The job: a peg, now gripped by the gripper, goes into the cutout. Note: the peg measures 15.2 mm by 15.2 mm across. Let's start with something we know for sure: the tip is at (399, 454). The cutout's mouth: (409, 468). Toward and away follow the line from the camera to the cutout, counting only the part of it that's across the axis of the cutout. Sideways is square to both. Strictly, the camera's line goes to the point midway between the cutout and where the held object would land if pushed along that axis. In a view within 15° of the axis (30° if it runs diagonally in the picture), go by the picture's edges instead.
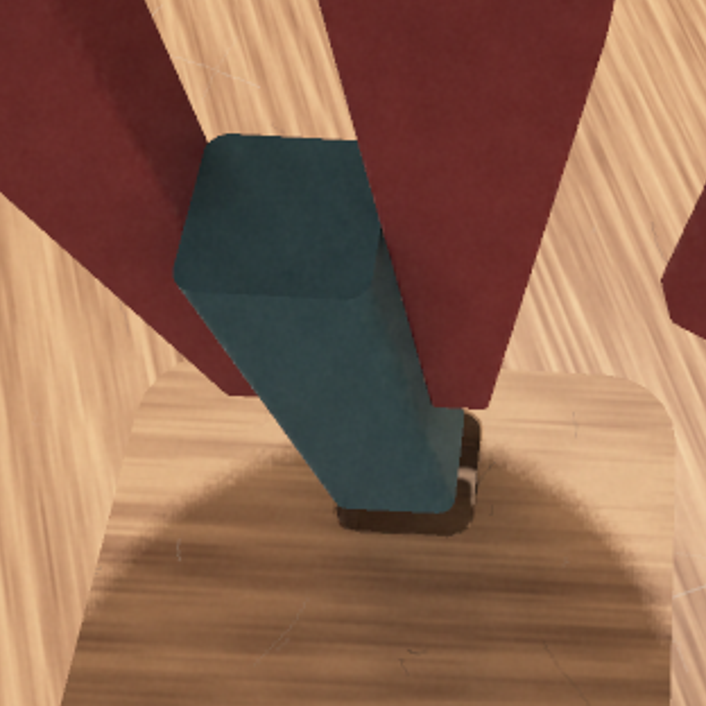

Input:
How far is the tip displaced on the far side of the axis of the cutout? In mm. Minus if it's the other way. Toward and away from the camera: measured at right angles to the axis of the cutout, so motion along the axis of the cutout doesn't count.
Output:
+1.0

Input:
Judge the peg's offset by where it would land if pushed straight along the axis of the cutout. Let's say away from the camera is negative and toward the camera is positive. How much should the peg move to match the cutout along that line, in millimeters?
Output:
+1.0 mm

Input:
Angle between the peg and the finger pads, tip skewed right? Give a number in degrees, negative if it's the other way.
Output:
0

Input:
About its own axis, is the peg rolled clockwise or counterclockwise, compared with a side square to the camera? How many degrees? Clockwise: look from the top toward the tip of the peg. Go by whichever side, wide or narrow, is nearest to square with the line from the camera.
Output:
Clockwise, 30°

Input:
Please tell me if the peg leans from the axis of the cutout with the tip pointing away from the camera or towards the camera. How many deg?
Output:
0°

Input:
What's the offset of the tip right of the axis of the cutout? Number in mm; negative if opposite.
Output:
-0.4

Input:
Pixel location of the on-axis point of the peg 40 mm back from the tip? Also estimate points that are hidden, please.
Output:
(311, 268)

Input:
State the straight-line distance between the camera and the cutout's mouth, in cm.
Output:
12.1 cm

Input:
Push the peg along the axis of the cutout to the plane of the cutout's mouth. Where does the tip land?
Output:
(403, 463)
